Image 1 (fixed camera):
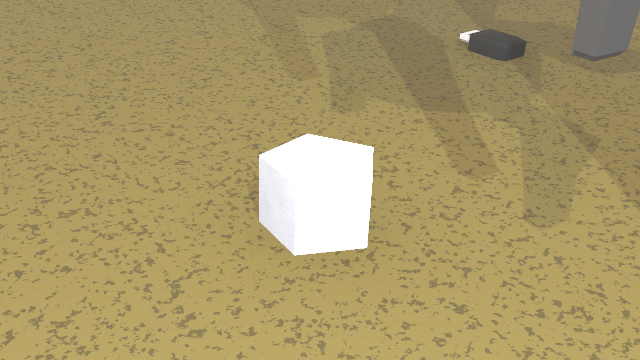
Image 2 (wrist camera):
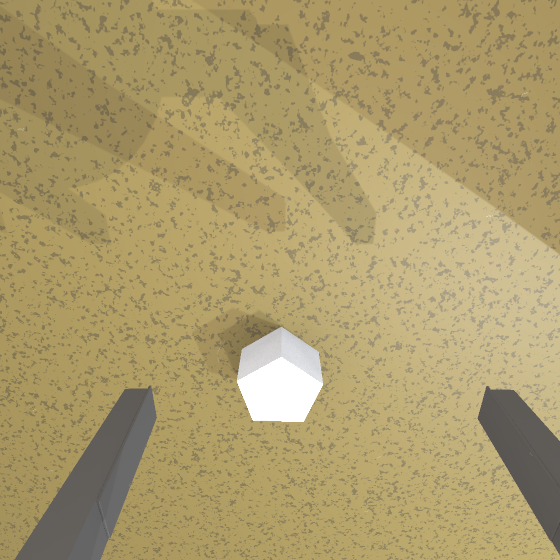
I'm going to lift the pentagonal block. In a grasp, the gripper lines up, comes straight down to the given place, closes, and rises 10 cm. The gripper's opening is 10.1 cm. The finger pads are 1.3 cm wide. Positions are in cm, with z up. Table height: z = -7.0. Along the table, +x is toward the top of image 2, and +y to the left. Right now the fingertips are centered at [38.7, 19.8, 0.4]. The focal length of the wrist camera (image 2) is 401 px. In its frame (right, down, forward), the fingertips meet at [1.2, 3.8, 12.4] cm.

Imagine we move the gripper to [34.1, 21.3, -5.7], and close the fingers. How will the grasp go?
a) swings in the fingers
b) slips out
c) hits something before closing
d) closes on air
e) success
e
